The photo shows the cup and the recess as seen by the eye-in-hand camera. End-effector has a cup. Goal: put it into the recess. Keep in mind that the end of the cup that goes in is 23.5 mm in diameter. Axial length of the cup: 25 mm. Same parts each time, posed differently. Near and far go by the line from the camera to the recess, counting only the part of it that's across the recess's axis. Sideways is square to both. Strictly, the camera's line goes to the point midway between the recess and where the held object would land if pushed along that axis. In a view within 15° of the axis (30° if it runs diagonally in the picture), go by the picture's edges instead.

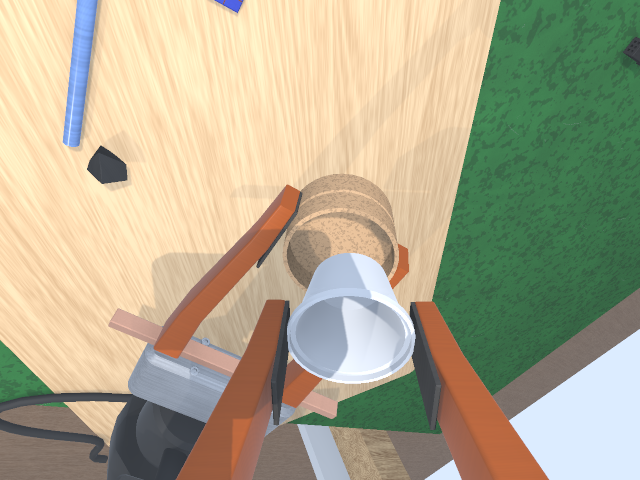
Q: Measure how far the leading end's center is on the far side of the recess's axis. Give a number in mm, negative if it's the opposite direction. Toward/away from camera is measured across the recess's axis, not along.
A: -1.4
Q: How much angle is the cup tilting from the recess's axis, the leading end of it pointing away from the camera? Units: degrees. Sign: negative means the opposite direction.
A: 0
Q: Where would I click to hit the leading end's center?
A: [349, 282]
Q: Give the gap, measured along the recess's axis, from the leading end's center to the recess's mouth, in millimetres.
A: 14.9

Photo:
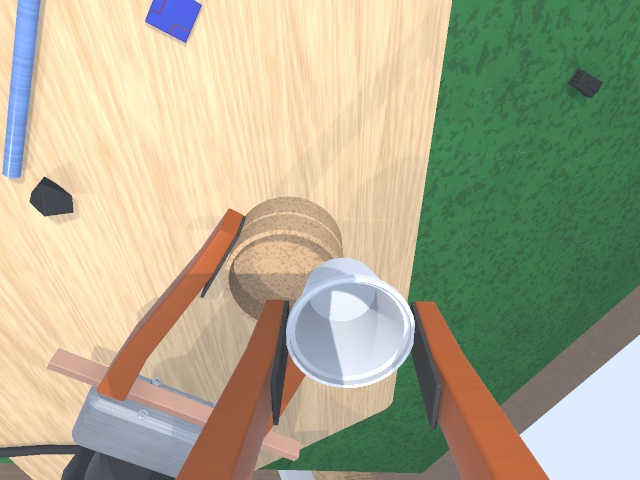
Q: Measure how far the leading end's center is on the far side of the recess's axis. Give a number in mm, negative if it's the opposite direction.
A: -0.3
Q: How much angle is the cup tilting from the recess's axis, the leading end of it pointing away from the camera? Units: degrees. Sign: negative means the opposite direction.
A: 7
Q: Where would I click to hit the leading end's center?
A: [341, 290]
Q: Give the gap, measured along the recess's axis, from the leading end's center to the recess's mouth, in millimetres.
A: 4.2

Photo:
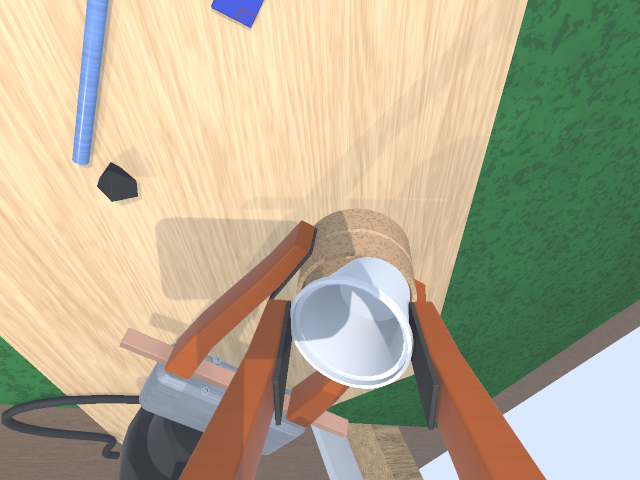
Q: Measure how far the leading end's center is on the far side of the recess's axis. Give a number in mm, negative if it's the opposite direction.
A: -8.2
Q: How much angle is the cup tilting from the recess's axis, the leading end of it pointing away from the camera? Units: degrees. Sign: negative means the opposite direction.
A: 11
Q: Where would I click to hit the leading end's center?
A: [373, 290]
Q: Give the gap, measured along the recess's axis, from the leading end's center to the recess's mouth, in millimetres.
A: 4.3

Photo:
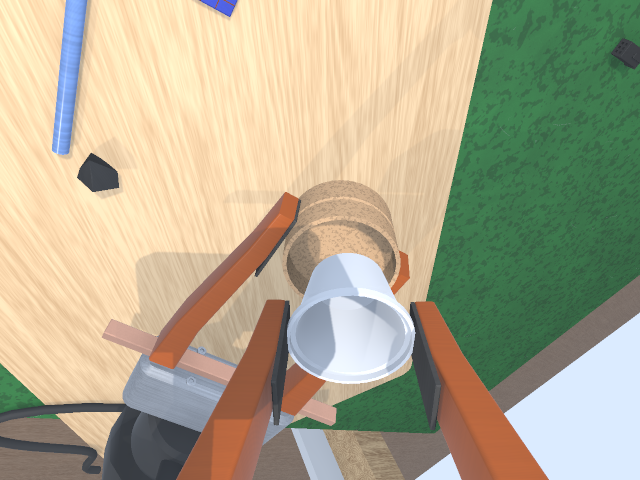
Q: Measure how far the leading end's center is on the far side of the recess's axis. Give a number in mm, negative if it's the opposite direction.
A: -2.3
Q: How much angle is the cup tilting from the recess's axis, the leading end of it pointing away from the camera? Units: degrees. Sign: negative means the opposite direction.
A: 0
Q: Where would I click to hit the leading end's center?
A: [347, 282]
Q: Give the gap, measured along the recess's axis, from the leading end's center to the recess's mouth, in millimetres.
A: 11.6

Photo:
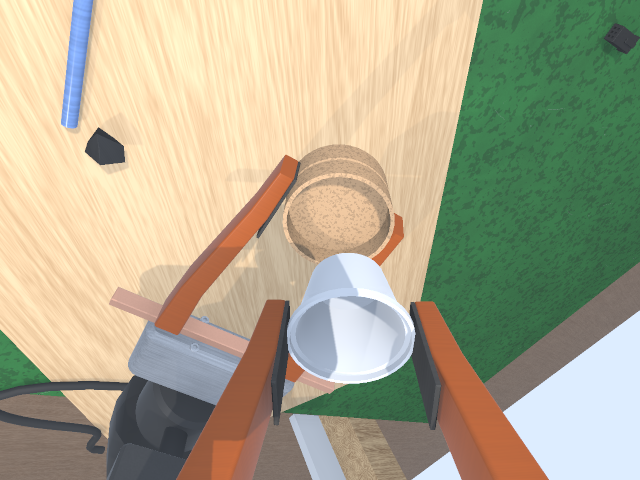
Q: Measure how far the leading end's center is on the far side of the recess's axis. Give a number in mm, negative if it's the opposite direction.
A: 5.5
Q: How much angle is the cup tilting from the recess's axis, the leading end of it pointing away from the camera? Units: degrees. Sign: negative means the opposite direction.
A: 0
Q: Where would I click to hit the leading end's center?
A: [347, 282]
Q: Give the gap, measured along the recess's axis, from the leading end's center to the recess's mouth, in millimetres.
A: 26.7

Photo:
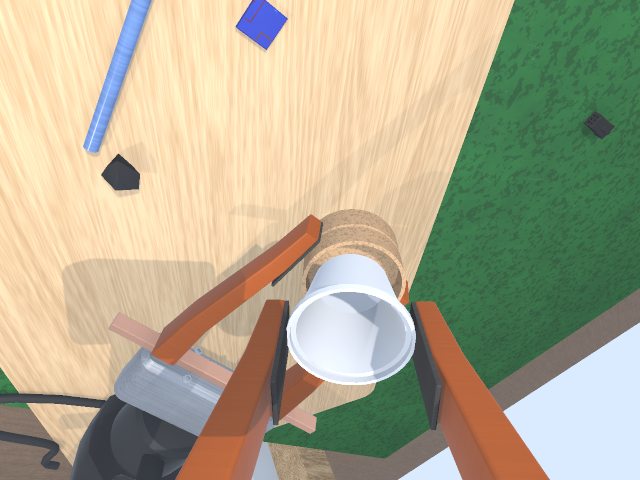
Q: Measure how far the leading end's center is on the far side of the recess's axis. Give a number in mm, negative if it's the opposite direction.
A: -19.5
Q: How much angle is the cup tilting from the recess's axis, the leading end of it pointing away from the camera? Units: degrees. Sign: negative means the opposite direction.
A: 1
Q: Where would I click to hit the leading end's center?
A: [350, 284]
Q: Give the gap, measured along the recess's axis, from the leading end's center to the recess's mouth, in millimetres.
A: 25.3

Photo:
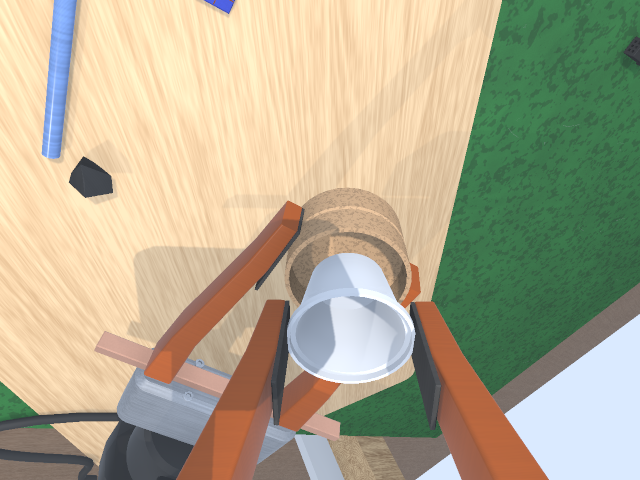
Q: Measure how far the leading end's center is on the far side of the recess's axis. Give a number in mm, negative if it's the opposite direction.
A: 0.0
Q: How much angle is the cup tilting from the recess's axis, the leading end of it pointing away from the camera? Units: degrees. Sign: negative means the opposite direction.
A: 0
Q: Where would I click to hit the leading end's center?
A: [347, 282]
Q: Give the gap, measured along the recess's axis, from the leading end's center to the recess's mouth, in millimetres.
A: 0.9

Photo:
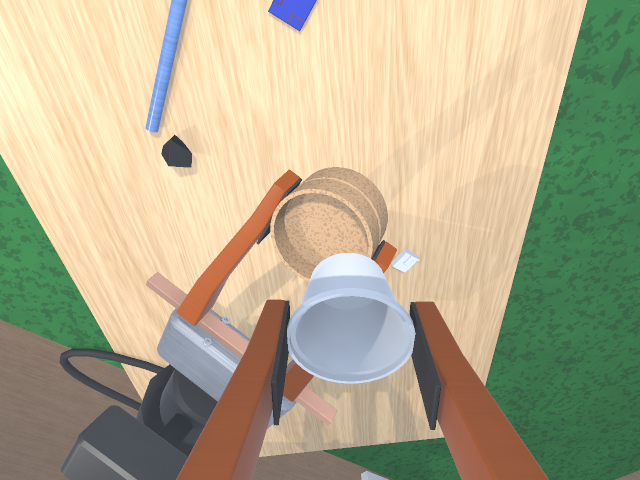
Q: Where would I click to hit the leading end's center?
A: [347, 282]
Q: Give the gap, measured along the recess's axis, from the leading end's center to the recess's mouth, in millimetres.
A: 22.3
